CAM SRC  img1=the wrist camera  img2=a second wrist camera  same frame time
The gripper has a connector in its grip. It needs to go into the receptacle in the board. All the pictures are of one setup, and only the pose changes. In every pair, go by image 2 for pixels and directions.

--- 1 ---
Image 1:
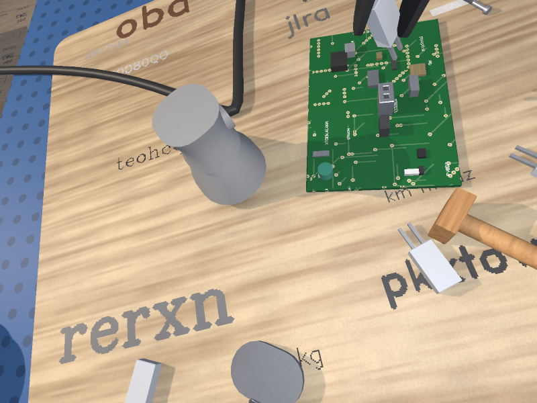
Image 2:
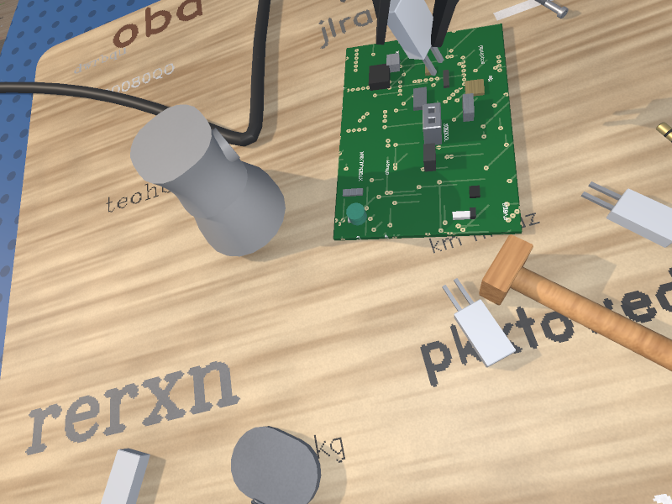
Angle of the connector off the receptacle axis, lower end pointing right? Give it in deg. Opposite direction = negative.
20
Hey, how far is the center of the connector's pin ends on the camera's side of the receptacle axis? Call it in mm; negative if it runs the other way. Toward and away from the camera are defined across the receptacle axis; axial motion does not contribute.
0
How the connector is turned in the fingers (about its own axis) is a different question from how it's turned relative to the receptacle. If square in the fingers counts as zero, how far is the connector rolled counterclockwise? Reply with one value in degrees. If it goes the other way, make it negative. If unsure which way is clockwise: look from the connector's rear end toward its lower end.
-31
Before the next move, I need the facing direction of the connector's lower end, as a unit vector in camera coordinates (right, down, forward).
[0.57, 0.30, 0.77]
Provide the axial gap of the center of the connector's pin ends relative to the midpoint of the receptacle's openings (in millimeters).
26 mm

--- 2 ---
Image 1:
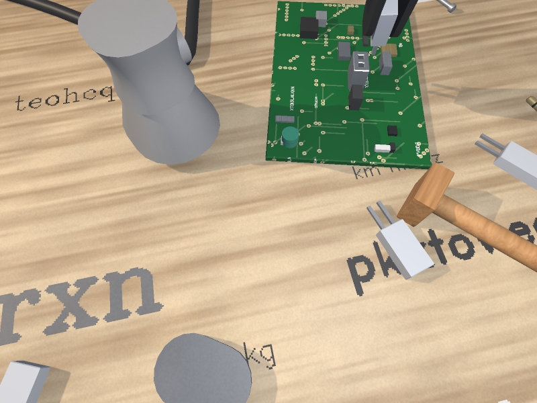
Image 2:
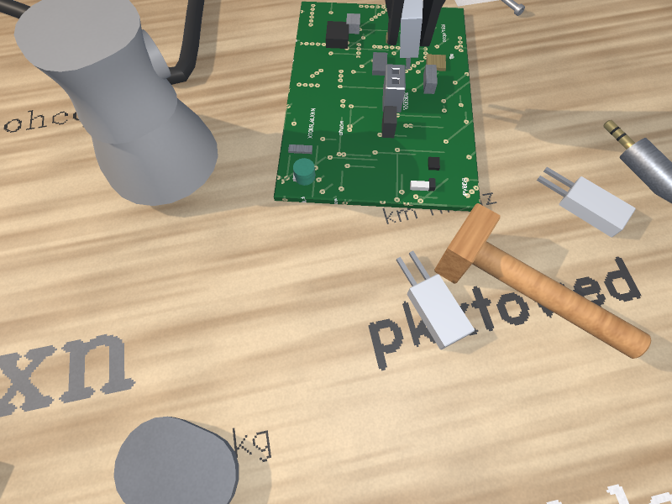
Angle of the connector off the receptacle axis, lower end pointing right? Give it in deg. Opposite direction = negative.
4
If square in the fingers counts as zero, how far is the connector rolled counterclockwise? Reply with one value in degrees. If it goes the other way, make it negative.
1
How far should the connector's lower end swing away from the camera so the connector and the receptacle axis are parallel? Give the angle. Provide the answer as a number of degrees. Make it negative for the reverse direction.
-21
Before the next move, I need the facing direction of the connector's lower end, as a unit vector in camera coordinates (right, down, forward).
[0.14, 0.07, 0.99]
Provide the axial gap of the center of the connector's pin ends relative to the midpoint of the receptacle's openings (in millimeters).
7 mm

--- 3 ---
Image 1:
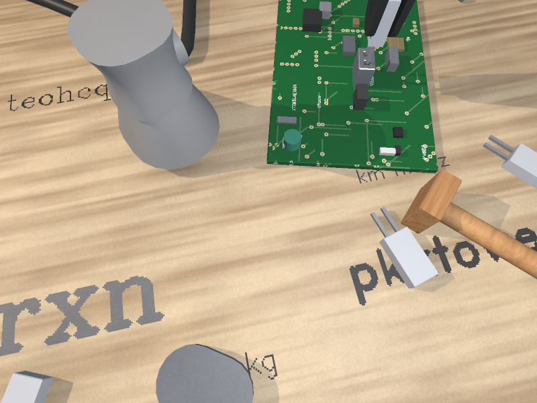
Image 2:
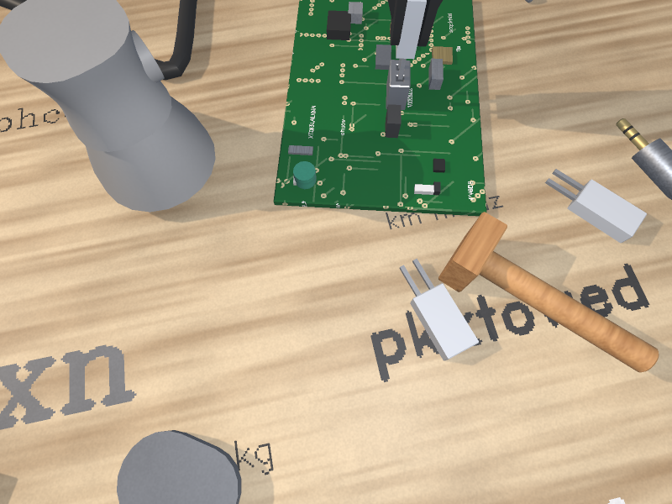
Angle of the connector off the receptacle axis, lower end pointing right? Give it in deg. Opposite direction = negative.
0
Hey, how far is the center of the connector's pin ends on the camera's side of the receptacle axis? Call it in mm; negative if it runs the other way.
0
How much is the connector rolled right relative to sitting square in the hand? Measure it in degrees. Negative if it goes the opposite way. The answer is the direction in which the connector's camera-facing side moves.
0
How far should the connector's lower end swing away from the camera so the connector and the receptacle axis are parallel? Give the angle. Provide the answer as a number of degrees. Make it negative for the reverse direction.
0
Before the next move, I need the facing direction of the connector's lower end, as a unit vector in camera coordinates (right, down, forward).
[0.01, 0.34, 0.94]
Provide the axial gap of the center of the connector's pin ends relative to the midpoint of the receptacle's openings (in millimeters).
0 mm
